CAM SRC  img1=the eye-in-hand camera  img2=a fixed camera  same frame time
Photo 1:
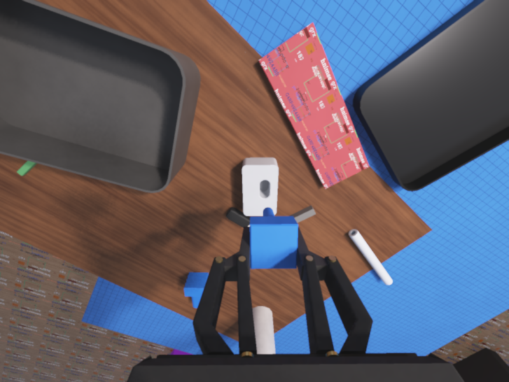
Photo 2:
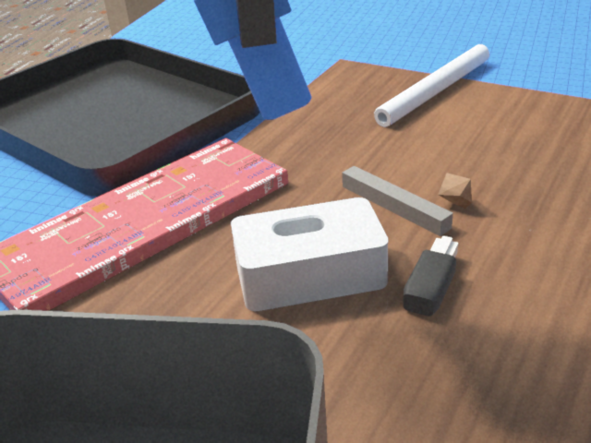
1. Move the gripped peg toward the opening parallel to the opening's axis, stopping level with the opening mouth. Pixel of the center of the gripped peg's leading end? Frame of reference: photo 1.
(264, 188)
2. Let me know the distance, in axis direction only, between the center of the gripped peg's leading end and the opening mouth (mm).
66.0
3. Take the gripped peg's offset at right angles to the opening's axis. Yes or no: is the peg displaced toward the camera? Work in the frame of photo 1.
Yes
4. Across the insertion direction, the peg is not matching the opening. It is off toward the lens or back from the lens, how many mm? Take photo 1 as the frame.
Toward the lens, 1.2 mm.
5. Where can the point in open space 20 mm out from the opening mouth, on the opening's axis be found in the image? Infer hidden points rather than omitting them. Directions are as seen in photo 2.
(296, 192)
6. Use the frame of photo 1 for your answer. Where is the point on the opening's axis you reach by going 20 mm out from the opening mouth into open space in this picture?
(265, 197)
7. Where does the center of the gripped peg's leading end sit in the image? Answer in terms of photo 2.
(288, 108)
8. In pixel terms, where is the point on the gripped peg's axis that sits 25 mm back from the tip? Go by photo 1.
(269, 226)
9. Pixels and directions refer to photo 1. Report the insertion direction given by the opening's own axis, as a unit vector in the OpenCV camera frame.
[-0.01, -0.46, 0.89]
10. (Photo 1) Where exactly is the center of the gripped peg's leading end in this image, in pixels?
(267, 218)
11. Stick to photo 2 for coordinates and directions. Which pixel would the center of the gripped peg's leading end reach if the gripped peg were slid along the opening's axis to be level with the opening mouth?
(296, 225)
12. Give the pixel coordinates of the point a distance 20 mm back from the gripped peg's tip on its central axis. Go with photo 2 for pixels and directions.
(272, 71)
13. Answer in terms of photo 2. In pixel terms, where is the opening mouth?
(299, 225)
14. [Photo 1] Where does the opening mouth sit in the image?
(264, 189)
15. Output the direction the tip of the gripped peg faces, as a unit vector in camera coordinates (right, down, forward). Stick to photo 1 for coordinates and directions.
[0.00, -0.18, 0.98]
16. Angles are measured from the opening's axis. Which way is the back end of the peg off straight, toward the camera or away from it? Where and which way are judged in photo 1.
Toward the camera, by 17°.
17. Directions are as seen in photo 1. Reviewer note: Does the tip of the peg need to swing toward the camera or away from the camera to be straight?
The tip needs to swing 17° toward the camera.
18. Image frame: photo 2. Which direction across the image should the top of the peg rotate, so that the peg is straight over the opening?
Right
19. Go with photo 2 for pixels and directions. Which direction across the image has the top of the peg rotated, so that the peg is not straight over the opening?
Left
